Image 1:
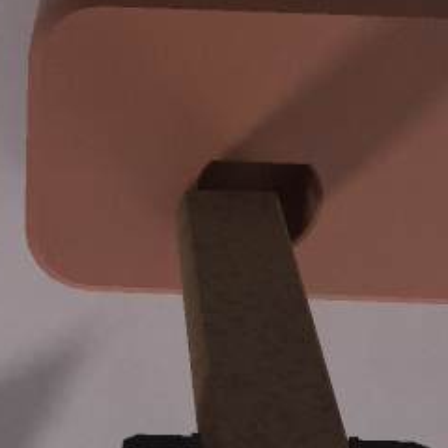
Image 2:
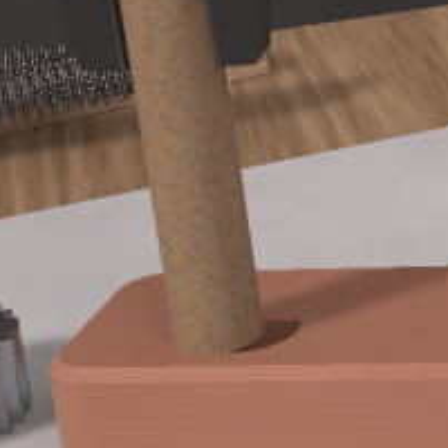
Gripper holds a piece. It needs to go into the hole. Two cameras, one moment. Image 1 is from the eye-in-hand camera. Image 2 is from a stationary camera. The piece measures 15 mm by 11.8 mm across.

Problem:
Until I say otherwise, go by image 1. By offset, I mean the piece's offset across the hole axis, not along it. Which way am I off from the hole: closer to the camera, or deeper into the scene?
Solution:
Deeper into the scene.
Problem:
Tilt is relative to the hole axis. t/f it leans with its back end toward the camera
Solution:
false
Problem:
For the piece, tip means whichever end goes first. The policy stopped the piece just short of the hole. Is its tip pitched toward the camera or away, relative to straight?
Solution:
Its tip is pitched toward the camera.
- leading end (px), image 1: (228, 218)
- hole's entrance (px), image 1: (257, 199)
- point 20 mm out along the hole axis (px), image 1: (275, 267)
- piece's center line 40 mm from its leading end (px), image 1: (262, 394)
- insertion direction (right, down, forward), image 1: [0.02, -0.26, 0.96]
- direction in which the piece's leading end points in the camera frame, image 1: [0.01, -0.31, 0.95]
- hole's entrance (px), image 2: (247, 330)
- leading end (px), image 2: (219, 334)
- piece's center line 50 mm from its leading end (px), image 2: (176, 54)
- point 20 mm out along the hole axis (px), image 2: (232, 219)
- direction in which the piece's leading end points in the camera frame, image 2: [0.08, 0.95, 0.29]
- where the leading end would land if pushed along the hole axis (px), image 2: (219, 337)
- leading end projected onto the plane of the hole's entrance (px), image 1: (228, 217)
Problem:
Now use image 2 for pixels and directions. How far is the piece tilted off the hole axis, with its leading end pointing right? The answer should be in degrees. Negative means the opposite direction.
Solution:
1
